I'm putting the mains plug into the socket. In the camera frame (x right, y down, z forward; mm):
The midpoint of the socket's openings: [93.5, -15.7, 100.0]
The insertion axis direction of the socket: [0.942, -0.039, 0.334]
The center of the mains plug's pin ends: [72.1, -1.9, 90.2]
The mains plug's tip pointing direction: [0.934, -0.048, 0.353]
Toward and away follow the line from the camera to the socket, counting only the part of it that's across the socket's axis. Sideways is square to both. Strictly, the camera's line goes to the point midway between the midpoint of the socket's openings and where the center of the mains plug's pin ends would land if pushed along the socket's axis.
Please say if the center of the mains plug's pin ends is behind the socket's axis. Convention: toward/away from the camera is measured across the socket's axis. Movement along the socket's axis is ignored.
no
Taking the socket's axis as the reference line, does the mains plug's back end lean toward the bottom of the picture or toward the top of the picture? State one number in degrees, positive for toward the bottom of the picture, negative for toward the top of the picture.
0
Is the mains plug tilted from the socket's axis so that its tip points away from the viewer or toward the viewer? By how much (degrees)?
1° away
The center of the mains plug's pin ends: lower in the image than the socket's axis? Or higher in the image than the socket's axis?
lower
